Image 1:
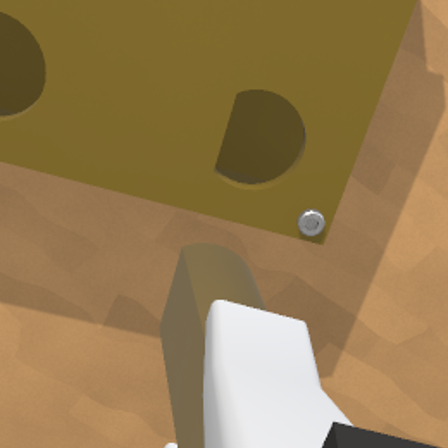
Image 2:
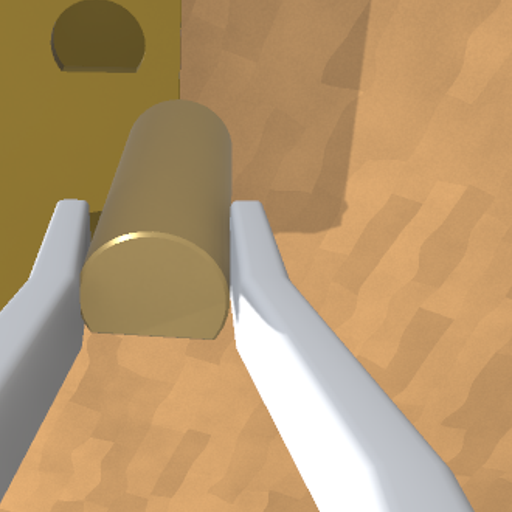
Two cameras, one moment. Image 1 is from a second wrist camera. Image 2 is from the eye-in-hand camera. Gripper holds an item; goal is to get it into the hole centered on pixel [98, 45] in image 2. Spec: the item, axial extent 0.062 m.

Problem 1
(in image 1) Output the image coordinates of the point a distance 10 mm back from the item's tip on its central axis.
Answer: (206, 314)

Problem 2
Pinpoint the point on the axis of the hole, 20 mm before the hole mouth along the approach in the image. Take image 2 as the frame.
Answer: (89, 72)

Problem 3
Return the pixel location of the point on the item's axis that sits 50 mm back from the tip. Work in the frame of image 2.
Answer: (159, 262)

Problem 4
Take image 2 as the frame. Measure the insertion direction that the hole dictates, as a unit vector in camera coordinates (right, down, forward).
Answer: [0.02, -0.47, 0.88]

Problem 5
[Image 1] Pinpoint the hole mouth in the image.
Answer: (254, 141)

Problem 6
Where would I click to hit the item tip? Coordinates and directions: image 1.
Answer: (200, 293)

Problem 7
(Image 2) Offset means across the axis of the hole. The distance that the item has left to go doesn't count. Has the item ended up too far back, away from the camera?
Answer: Yes

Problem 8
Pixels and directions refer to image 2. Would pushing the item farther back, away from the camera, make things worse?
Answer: Yes

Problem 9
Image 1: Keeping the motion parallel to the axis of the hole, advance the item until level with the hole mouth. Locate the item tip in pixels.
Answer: (196, 215)

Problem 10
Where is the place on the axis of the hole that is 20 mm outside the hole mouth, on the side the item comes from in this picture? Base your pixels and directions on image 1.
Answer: (261, 168)

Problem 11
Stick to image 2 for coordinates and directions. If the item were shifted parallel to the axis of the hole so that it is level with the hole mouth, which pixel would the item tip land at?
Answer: (182, 77)

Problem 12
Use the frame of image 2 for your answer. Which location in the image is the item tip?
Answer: (179, 148)

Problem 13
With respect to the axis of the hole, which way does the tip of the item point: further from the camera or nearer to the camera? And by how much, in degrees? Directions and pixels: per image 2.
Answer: Further, 4.1°

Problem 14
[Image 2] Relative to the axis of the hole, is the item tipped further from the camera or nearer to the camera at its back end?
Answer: Nearer
